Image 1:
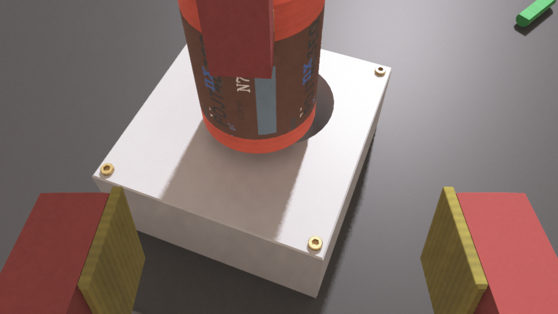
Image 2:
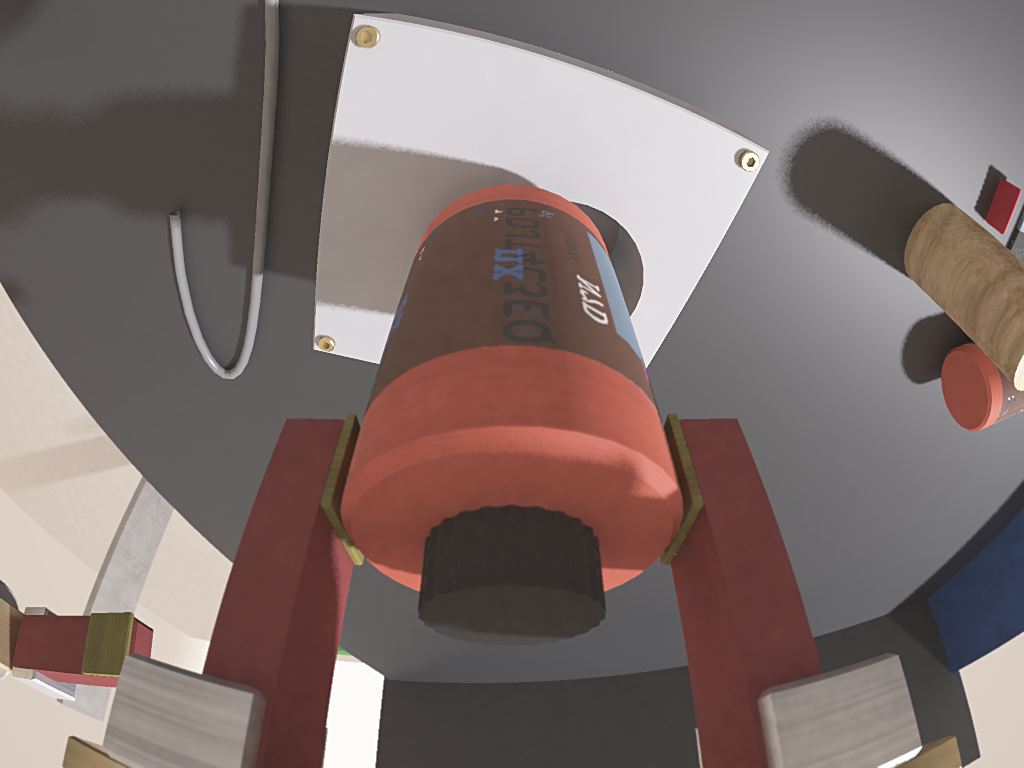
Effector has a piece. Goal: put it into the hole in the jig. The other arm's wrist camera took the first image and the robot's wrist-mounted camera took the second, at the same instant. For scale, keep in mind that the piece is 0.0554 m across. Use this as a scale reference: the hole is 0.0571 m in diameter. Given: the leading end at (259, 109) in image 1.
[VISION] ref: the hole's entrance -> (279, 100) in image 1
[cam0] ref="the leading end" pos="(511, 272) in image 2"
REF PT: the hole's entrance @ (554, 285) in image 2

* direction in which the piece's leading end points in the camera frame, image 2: [0.00, -0.68, 0.73]

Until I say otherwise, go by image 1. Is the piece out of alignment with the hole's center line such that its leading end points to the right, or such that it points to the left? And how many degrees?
0 degrees
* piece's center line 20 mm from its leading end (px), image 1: (257, 81)
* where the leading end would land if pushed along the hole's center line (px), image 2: (511, 259)
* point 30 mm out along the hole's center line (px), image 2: (562, 344)
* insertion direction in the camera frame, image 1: [0.00, 0.56, 0.83]
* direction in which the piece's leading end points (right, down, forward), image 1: [0.00, 0.56, 0.83]
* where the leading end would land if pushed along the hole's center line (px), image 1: (259, 119)
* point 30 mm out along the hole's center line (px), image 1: (279, 58)

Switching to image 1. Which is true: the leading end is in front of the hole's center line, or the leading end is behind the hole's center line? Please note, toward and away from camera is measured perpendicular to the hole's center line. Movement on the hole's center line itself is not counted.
in front

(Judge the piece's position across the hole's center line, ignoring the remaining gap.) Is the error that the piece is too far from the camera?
No
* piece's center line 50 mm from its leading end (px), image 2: (511, 394)
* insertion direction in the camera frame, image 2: [0.00, -0.68, 0.73]
